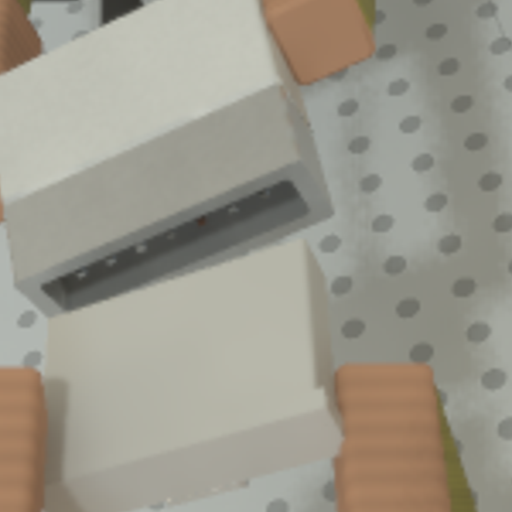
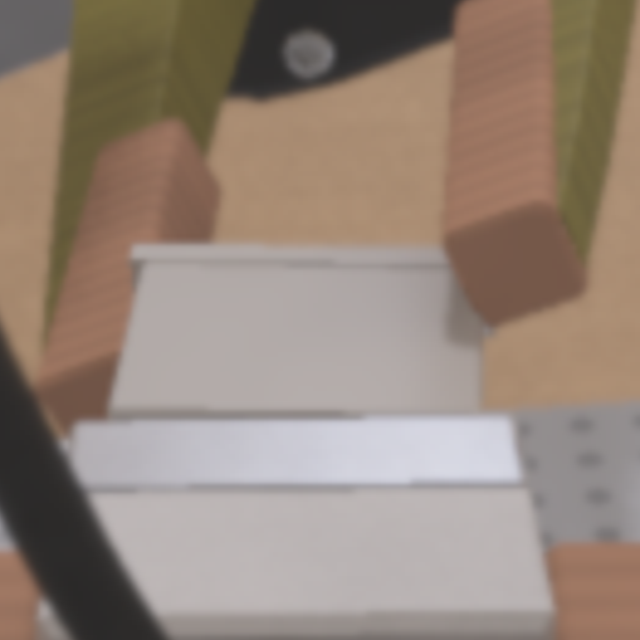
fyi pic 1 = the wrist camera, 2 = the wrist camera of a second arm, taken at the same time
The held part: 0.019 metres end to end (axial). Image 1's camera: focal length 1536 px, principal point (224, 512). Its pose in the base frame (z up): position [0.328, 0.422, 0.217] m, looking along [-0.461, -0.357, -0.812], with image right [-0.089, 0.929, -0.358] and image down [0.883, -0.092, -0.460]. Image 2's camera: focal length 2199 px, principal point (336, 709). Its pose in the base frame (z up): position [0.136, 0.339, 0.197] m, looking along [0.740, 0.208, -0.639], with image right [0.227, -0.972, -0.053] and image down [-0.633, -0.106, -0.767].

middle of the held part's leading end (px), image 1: (184, 297)
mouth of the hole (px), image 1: (174, 249)
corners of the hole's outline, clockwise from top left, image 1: (38, 286), (289, 177), (312, 212), (69, 315)
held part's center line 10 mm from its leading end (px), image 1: (185, 386)
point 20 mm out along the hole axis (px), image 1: (217, 445)
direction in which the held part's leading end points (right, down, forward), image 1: [-0.02, -0.81, 0.58]
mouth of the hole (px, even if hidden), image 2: (294, 485)
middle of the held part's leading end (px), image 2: (294, 447)
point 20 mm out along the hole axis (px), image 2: (293, 352)
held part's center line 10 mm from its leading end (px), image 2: (306, 355)
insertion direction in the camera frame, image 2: [0.02, 0.55, -0.83]
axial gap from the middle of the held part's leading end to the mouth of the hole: 0.5 cm
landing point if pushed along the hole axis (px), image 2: (294, 484)
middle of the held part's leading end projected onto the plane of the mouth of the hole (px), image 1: (174, 249)

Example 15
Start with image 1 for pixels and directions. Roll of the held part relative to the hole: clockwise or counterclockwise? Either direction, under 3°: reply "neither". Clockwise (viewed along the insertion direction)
neither

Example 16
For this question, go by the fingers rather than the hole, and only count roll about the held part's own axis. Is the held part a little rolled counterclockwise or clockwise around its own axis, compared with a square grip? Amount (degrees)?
counterclockwise, 23.5°

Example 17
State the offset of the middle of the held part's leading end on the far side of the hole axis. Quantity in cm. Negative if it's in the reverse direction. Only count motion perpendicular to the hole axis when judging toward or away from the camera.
0.0

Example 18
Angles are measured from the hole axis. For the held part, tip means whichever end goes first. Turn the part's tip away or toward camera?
toward

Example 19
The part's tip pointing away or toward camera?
away

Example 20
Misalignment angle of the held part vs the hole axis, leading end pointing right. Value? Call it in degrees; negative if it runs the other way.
8.5

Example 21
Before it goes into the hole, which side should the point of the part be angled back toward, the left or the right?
It should be angled back toward the left.
